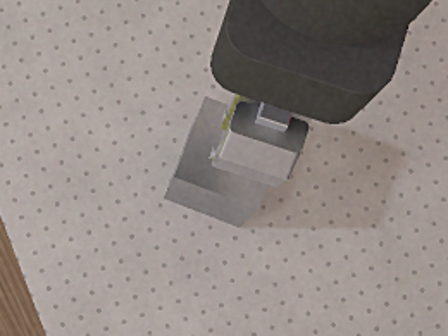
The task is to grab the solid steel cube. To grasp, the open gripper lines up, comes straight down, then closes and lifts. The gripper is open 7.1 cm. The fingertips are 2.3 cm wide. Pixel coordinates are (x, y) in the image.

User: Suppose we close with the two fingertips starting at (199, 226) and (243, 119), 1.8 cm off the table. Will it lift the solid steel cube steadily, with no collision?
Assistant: Yes.
